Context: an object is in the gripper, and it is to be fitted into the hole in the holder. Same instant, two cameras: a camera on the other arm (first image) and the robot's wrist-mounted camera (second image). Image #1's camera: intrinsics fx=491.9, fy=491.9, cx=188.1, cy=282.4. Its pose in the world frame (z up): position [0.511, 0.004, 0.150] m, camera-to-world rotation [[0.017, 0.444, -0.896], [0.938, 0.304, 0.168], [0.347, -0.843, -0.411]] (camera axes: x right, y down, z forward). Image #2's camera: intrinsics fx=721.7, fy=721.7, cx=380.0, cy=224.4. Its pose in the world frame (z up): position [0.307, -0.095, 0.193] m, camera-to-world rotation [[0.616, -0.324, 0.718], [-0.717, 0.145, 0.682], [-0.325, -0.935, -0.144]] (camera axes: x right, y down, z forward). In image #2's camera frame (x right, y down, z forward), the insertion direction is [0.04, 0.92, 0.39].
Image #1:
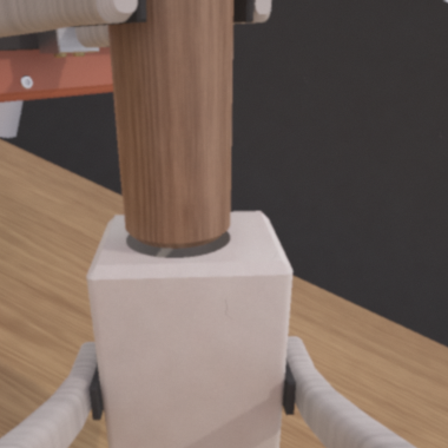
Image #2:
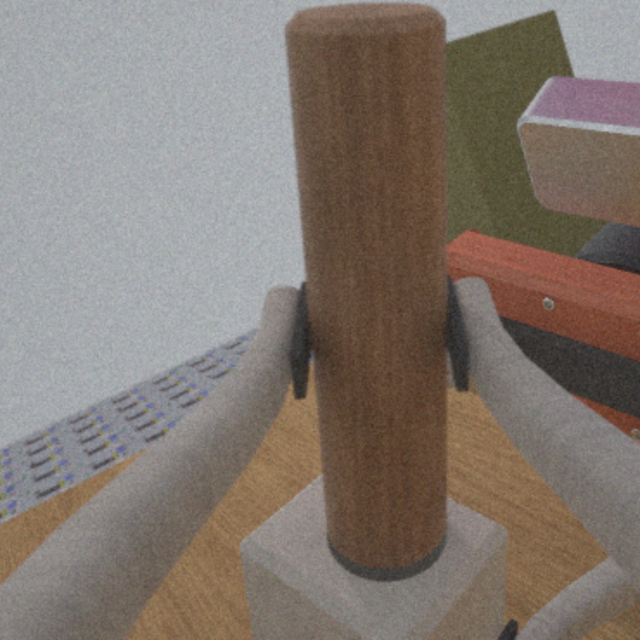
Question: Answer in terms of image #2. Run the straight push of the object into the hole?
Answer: Yes. It's lined up and straight, so slide it straight in.
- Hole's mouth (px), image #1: (178, 237)
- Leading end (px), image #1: (178, 231)
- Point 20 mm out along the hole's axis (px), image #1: (175, 155)
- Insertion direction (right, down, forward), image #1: [0.02, 0.90, 0.44]
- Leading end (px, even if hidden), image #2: (386, 526)
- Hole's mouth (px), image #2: (387, 531)
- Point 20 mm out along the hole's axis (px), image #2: (384, 457)
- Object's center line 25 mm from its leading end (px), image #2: (382, 431)
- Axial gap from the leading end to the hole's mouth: 1.5 mm
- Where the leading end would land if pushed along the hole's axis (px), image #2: (387, 531)
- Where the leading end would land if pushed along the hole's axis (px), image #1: (178, 237)
